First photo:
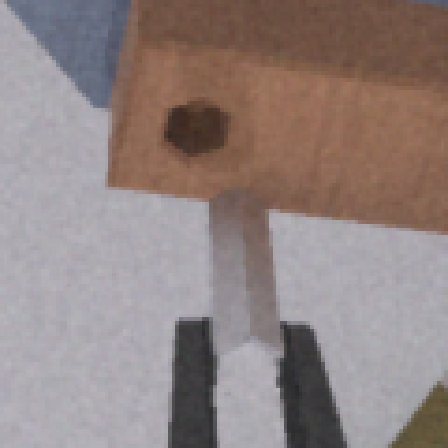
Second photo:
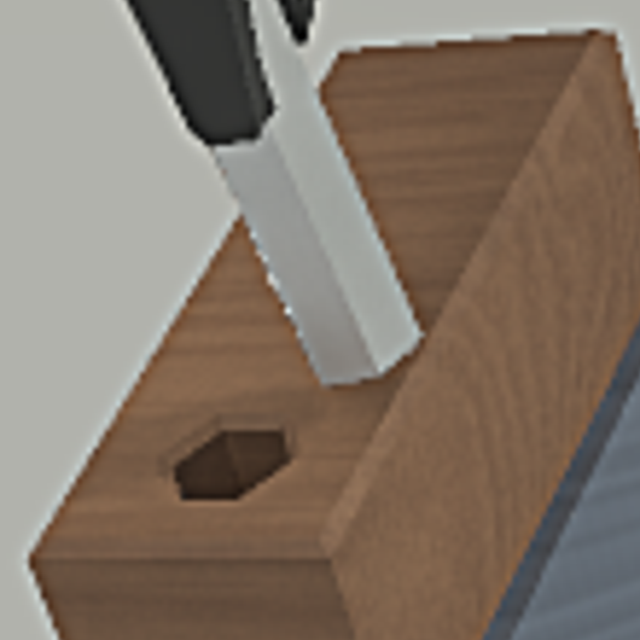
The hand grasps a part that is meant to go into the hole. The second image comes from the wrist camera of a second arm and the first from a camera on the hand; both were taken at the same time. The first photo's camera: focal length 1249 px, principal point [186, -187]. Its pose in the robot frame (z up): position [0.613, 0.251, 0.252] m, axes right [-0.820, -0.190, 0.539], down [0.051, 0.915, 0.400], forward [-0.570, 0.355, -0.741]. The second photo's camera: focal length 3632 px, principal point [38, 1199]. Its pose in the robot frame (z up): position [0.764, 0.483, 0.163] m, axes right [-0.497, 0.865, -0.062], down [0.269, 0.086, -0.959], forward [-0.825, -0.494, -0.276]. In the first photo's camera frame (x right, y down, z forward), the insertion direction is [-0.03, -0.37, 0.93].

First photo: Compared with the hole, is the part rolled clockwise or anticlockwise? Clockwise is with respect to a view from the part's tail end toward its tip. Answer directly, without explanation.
anticlockwise

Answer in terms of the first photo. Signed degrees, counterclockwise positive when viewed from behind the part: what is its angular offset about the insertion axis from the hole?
+7

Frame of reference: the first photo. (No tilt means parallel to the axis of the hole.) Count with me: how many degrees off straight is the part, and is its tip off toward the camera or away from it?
6 degrees, away from the camera.

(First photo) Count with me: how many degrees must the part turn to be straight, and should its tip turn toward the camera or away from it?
6 degrees, toward the camera.

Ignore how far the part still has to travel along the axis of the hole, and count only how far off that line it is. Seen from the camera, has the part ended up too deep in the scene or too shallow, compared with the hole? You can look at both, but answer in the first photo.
Too deep

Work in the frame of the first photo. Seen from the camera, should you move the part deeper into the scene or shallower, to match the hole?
Shallower

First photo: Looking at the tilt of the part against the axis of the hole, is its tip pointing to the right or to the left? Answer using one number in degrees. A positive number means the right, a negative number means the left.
1

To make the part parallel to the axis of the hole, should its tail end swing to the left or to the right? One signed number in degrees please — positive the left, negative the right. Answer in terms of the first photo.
-1

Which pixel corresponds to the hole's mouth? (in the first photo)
[197, 131]

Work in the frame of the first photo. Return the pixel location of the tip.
[236, 212]

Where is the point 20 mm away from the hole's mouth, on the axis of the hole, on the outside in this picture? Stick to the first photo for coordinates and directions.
[203, 227]

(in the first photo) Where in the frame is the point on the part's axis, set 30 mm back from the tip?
[246, 359]

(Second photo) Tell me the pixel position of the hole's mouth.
[228, 455]

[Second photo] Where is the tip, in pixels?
[366, 352]

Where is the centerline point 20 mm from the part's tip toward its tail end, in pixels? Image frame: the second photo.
[267, 130]

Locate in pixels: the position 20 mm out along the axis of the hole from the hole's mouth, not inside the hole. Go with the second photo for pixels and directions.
[151, 231]

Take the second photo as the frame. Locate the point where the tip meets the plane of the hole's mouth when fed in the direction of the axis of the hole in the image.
[379, 394]

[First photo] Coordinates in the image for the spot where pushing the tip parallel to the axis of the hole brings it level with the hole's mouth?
[234, 195]

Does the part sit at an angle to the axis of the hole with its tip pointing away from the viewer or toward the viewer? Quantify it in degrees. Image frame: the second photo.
toward, 1 degree
